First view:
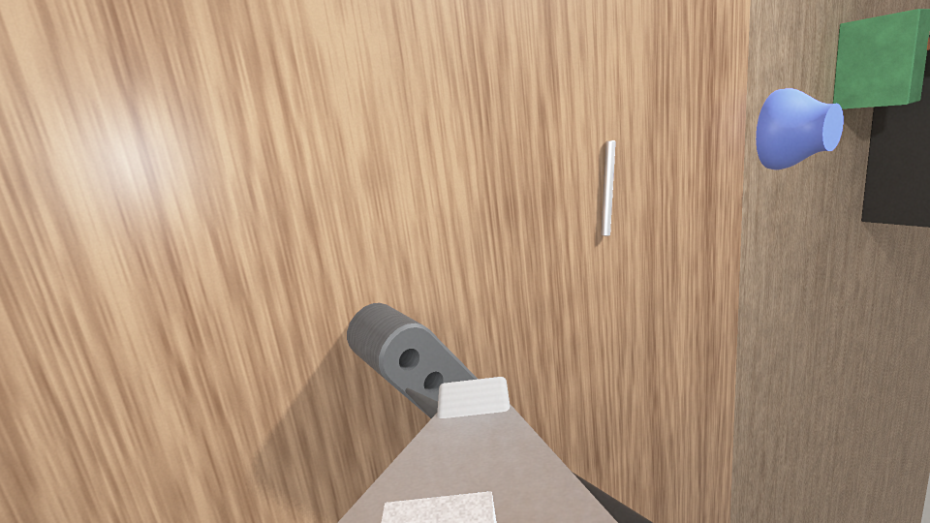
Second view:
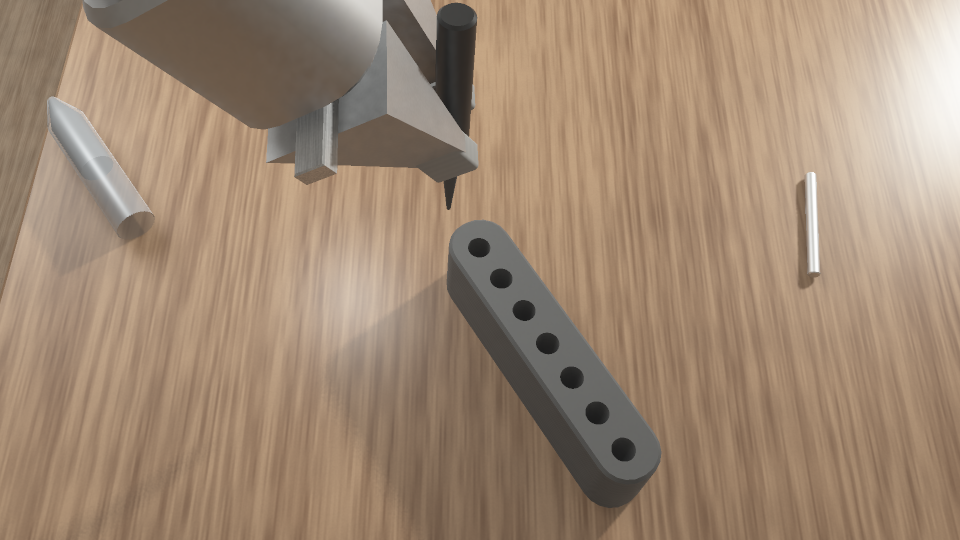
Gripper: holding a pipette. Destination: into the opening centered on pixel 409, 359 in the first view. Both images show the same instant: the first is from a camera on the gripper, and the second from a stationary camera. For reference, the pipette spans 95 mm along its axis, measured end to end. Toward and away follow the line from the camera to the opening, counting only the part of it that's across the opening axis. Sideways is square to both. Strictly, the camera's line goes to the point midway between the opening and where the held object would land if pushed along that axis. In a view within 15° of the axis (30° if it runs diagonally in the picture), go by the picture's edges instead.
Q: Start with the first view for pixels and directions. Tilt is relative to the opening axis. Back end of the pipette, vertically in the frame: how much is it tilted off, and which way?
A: 2°, up
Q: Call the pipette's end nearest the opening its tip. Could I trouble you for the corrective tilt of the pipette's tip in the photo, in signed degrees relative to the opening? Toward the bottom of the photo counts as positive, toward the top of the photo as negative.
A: -2°
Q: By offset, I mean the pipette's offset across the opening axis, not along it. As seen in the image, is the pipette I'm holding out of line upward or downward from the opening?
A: downward
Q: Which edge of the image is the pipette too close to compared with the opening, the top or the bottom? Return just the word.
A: bottom
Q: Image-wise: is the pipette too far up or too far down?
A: Too far down
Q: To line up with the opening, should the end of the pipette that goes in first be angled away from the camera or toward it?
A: toward
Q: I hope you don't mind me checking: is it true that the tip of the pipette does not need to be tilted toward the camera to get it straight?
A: No
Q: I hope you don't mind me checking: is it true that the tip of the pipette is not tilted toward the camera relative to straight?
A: Yes
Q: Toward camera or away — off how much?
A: 10.1 mm toward the camera.
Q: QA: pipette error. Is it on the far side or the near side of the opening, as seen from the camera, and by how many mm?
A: Near side, 10.1 mm
